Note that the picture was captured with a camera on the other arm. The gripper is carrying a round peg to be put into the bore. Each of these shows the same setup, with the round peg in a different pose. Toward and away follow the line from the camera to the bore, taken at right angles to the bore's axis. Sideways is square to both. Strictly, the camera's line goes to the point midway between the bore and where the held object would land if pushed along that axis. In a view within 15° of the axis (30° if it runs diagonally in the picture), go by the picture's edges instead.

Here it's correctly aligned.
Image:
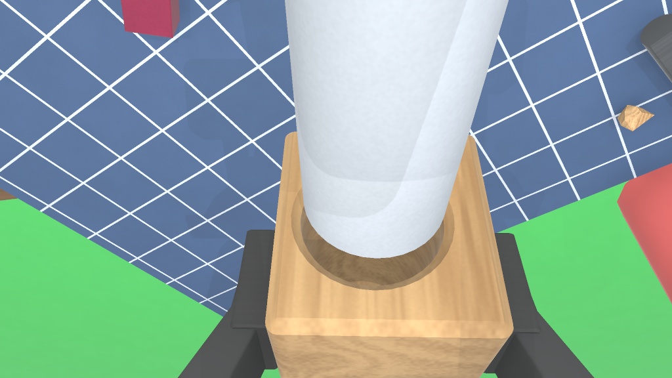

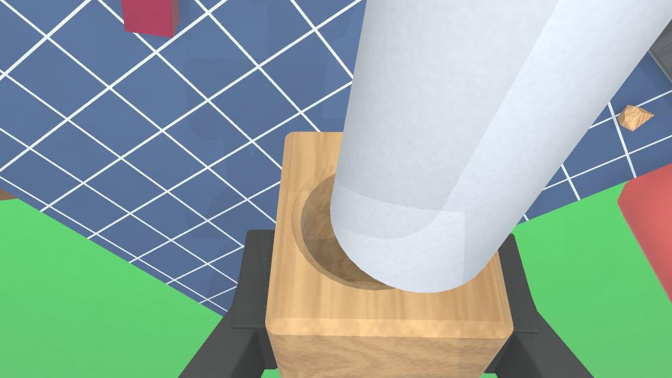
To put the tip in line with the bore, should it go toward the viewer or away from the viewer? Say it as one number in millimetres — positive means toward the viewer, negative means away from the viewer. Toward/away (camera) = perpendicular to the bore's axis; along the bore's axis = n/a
-11
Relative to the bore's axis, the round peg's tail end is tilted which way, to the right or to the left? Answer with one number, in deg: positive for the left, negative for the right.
-7
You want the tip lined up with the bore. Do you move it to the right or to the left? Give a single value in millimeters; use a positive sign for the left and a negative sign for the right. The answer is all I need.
8
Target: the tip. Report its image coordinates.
[413, 214]
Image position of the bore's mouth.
[372, 215]
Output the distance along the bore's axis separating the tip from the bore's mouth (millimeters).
19

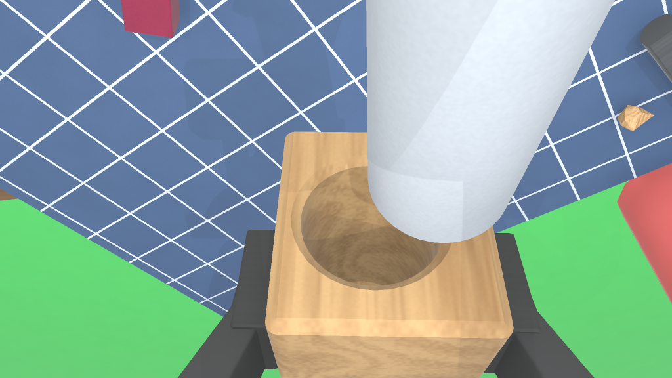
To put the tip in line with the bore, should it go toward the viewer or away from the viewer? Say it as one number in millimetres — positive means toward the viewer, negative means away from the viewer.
7
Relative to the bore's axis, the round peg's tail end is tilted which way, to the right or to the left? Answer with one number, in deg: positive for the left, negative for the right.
1
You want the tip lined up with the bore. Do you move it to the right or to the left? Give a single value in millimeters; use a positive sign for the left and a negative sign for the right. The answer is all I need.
13
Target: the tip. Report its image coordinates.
[438, 177]
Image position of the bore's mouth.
[372, 215]
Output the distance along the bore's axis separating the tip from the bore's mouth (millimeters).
9

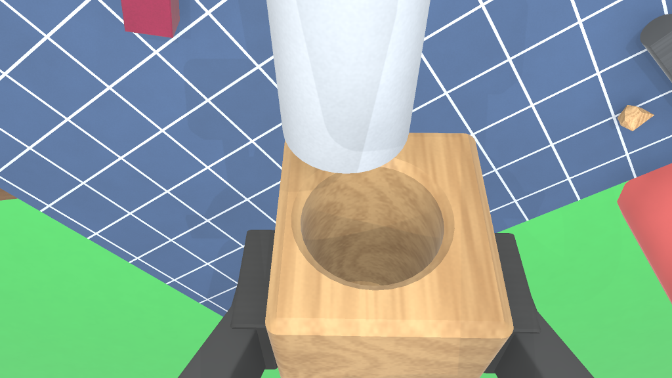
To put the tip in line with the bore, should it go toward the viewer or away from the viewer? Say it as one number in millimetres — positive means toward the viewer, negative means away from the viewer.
21
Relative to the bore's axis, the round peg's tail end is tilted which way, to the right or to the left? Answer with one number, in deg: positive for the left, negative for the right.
0
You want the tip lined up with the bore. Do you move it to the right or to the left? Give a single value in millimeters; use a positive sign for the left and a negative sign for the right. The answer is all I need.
-7
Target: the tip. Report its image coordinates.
[345, 124]
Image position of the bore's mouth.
[372, 215]
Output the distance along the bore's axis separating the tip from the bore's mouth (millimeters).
7

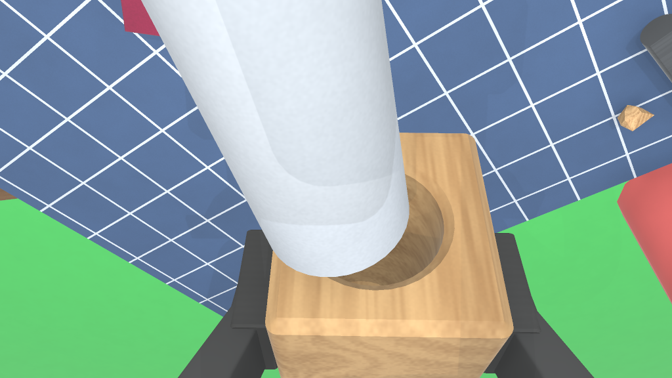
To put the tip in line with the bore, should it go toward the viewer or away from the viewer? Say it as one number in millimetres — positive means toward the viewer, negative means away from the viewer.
-5
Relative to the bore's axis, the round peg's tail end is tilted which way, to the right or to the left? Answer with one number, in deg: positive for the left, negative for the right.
11
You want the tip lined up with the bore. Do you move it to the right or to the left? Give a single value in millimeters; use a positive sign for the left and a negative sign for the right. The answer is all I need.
-8
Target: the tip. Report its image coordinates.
[336, 213]
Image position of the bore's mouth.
[372, 215]
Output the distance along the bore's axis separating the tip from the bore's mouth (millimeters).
7

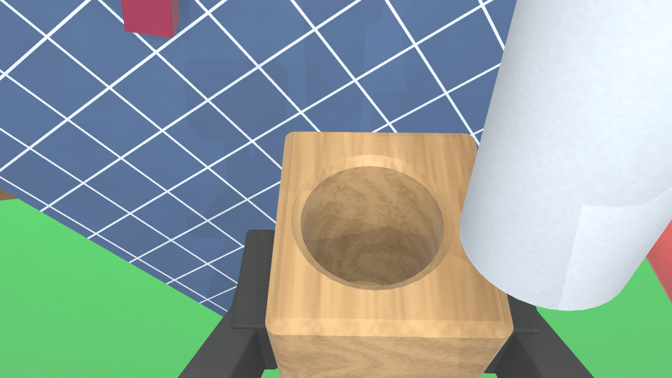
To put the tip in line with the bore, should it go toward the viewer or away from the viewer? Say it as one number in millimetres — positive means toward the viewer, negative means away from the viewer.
-3
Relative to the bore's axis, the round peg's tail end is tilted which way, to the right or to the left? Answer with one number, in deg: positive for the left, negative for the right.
3
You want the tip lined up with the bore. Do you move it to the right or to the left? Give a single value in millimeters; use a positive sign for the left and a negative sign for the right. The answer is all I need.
33
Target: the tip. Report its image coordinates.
[542, 239]
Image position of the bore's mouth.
[372, 215]
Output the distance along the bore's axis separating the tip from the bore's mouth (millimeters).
14

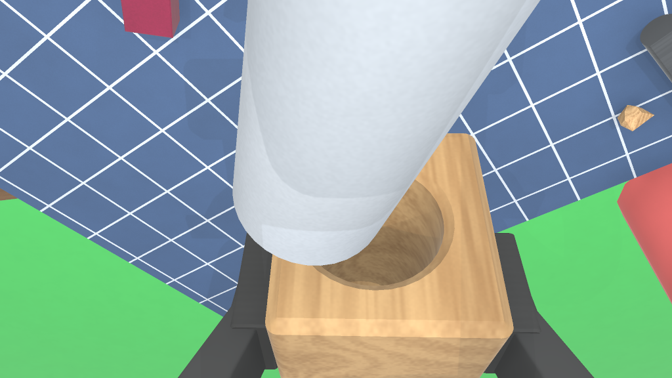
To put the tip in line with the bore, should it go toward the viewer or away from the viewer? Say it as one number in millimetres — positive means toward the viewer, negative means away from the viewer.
-5
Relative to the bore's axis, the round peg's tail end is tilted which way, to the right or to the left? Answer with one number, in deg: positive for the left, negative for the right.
-13
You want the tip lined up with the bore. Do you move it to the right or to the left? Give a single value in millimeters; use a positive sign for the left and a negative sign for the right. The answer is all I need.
-13
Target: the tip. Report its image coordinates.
[311, 192]
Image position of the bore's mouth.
[372, 215]
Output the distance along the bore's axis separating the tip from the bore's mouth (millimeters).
15

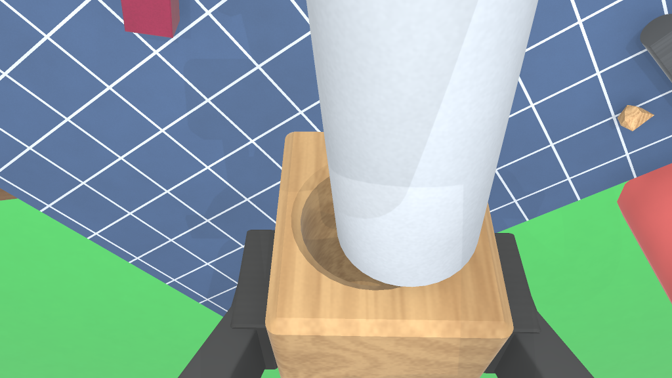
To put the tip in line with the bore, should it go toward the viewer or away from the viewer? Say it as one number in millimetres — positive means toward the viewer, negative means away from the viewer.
-3
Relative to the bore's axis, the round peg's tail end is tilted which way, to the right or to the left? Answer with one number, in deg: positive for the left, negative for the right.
5
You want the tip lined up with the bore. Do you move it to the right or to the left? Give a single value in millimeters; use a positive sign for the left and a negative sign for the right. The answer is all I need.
8
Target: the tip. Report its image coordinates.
[406, 224]
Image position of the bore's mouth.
[372, 215]
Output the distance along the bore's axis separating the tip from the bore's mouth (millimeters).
3
